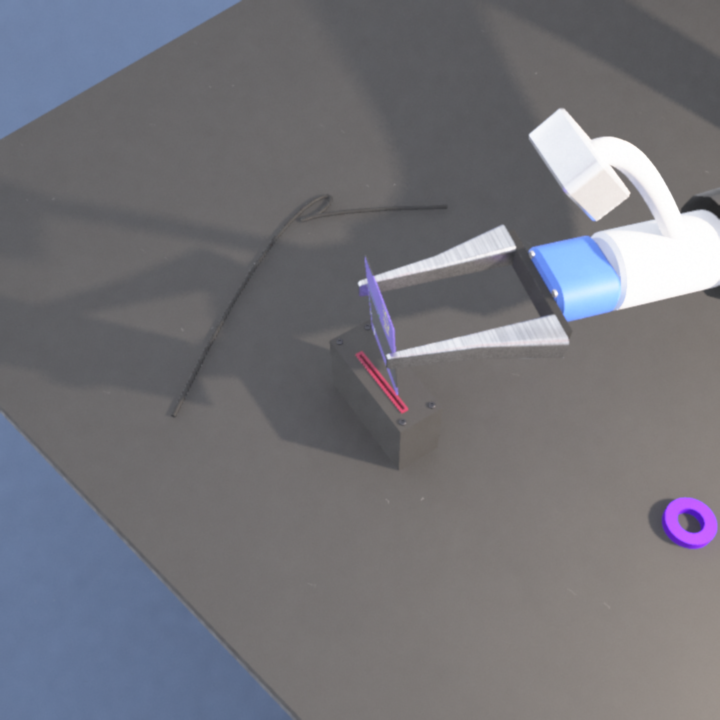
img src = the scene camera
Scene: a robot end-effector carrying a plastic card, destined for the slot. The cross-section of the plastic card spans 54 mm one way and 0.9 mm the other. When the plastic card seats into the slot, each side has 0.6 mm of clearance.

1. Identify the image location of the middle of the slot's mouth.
[381, 381]
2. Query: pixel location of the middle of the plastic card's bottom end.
[384, 360]
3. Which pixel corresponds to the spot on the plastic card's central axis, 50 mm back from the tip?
[381, 322]
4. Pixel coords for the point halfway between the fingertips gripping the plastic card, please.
[372, 324]
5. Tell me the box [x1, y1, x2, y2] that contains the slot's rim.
[359, 354, 404, 409]
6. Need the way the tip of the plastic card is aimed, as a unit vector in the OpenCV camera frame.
[0.07, 0.46, 0.88]
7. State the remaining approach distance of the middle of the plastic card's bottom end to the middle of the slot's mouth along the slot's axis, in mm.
30.3 mm
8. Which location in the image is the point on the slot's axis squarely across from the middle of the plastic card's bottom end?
[381, 356]
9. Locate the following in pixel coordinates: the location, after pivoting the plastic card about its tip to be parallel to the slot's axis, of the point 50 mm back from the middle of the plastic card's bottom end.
[385, 314]
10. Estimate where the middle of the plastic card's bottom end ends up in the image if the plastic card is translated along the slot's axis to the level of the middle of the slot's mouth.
[384, 385]
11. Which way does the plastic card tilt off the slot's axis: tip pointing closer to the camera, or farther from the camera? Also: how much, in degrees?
Farther, 7°
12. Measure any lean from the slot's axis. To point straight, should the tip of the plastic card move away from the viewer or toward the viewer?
toward
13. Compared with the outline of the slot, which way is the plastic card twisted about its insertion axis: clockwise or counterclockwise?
It's twisted clockwise.
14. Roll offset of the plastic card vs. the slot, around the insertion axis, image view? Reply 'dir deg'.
cw 16
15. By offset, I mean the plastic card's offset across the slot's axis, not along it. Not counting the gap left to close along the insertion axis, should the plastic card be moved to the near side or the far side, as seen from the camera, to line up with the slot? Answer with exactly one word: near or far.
far
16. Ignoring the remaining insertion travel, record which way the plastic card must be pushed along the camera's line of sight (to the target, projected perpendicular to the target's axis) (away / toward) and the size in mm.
Away, 3.4 mm
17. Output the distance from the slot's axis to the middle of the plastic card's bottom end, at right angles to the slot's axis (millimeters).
4.0 mm
